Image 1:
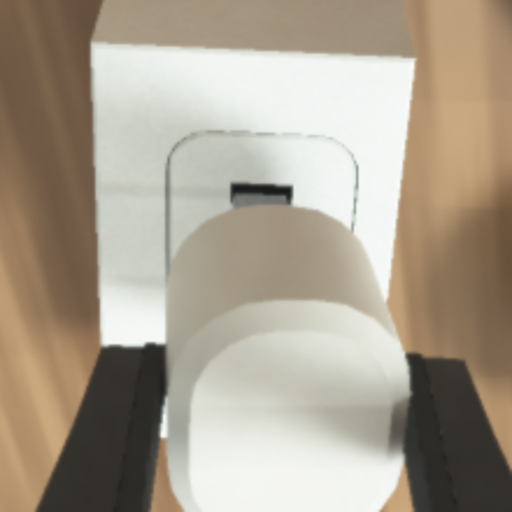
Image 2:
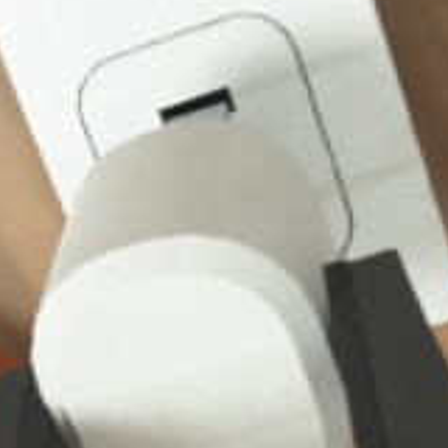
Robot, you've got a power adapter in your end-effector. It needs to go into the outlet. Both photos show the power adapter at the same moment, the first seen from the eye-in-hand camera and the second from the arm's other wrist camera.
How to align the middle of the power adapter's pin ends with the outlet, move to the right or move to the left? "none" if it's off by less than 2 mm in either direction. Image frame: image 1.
none

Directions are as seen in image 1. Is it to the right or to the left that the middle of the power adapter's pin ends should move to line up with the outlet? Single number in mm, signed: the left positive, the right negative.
-0.3

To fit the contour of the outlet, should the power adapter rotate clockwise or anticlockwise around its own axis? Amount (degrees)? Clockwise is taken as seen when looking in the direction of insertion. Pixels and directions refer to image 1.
0°

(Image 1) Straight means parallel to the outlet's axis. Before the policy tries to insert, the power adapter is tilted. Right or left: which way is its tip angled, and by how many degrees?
Left, 4 degrees

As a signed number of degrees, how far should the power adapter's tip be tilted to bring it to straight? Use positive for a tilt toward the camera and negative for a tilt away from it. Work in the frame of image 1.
+6°

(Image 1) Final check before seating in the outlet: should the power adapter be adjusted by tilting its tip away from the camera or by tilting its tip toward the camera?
It should be adjusted by tilting its tip 6° toward the camera.

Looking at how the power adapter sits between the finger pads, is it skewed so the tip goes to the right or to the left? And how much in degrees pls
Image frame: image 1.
4° left
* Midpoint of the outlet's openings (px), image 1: (259, 239)
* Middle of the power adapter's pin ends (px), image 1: (257, 247)
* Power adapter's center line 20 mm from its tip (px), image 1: (269, 322)
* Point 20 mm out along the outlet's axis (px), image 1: (257, 328)
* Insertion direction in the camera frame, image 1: [0.00, -0.58, 0.81]
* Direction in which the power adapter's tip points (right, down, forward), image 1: [-0.08, -0.49, 0.87]
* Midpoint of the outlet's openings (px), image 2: (217, 167)
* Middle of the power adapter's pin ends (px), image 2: (219, 172)
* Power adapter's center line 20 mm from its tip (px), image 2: (208, 263)
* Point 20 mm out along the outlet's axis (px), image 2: (214, 231)
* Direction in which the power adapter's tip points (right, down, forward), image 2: [0.06, -0.50, 0.86]
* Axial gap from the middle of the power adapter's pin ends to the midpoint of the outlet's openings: 2.0 mm
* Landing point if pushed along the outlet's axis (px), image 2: (219, 166)
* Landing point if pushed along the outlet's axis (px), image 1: (257, 239)
